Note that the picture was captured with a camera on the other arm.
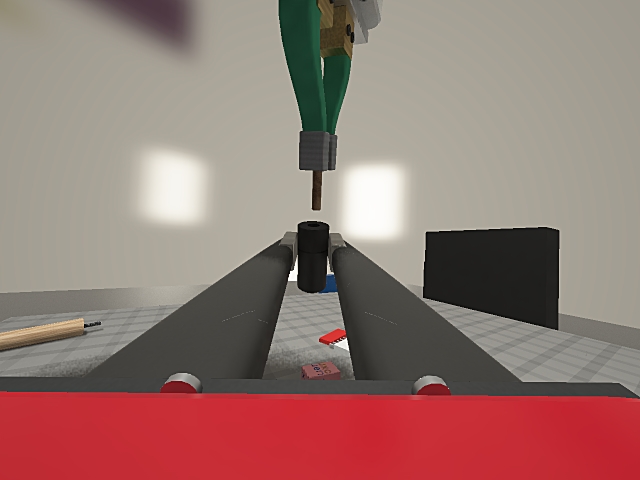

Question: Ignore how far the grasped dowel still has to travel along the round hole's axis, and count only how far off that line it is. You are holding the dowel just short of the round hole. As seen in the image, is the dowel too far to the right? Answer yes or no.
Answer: Yes
